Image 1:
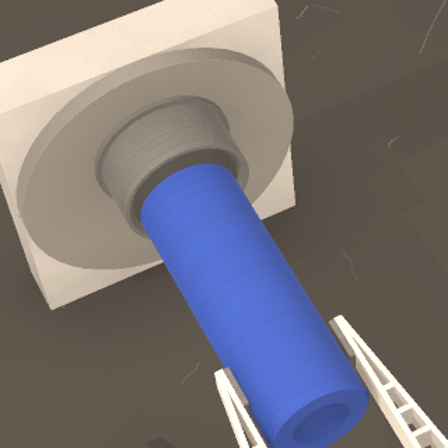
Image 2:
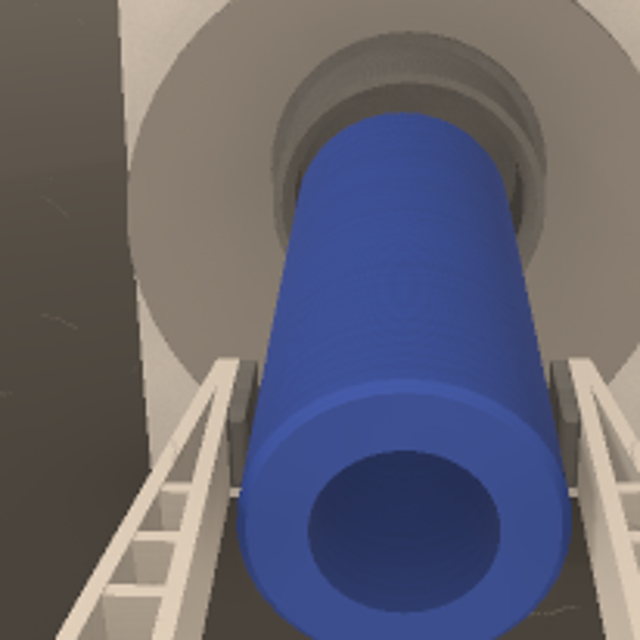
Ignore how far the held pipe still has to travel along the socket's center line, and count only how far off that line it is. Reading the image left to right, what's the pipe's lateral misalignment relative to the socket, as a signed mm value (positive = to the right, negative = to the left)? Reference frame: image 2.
-1 mm
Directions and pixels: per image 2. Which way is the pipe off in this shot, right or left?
It's off to the left.
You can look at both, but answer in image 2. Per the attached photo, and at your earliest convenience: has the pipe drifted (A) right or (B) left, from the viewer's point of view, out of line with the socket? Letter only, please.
B
